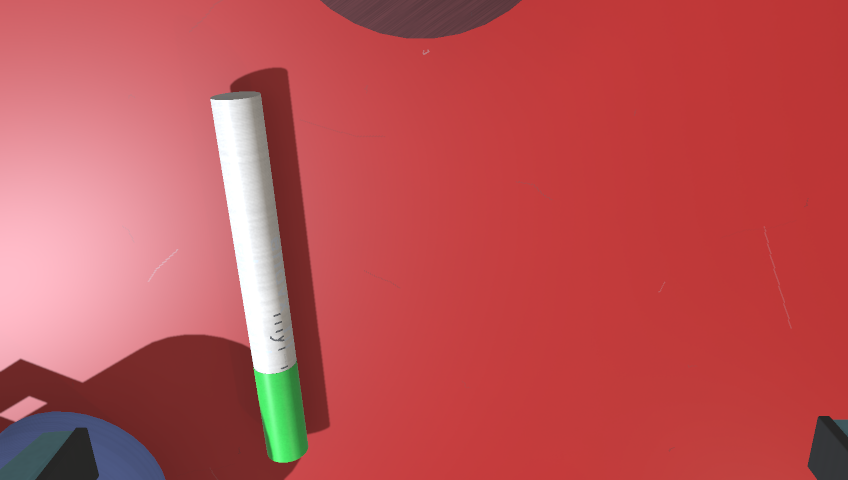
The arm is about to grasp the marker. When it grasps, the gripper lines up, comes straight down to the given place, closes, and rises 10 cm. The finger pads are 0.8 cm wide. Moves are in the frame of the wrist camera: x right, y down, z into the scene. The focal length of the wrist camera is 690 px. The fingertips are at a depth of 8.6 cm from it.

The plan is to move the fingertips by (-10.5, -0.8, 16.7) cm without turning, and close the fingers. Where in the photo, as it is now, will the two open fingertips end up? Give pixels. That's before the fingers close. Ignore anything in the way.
(24, 291) and (264, 286)

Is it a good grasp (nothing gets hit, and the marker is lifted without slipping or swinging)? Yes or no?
No

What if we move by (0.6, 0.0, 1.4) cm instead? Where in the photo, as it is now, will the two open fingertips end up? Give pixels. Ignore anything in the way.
(178, 422) and (796, 412)

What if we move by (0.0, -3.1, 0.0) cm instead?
(94, 208) and (811, 191)

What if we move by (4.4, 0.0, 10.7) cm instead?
(432, 334) and (753, 328)

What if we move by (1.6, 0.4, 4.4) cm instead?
(287, 399) and (761, 391)
